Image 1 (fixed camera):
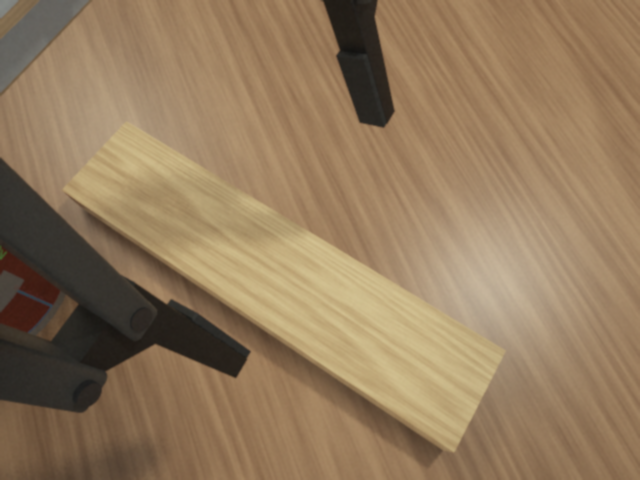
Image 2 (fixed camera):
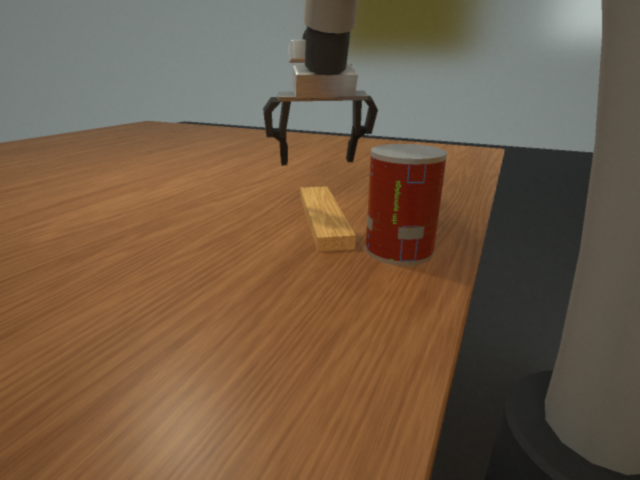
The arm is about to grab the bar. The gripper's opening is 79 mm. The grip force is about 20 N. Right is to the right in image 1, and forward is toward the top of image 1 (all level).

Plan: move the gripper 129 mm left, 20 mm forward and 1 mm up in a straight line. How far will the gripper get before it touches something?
About 77 mm
